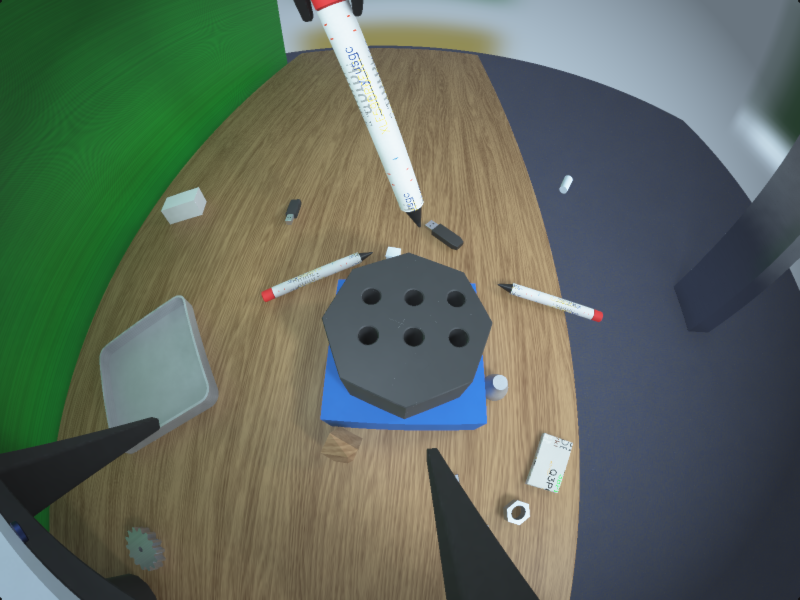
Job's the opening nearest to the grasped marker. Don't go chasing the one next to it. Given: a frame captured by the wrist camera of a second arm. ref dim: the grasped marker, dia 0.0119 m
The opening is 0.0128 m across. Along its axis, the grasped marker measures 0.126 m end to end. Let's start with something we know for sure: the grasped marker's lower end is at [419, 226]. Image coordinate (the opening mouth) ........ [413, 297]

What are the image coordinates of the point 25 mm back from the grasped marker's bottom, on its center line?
[406, 188]

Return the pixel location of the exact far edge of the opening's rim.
[414, 289]

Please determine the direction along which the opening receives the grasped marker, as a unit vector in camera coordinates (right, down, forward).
[-0.01, 0.50, 0.86]

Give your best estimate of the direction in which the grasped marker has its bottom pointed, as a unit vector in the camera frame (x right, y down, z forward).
[0.30, 0.56, 0.77]

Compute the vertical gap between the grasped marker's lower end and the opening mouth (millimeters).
62.2

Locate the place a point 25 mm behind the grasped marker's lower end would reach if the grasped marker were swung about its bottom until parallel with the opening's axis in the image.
[422, 190]

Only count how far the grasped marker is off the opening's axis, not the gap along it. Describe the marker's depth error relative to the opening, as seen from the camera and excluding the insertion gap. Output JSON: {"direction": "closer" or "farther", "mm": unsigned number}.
{"direction": "farther", "mm": 5.5}

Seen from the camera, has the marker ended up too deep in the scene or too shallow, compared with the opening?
Too deep

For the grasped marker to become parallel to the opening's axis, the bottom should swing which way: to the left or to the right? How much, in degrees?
18° left

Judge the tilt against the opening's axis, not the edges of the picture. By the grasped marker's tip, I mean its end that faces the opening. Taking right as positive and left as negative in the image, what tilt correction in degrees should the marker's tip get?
-18°

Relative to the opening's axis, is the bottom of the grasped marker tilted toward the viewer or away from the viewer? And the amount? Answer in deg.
4° toward
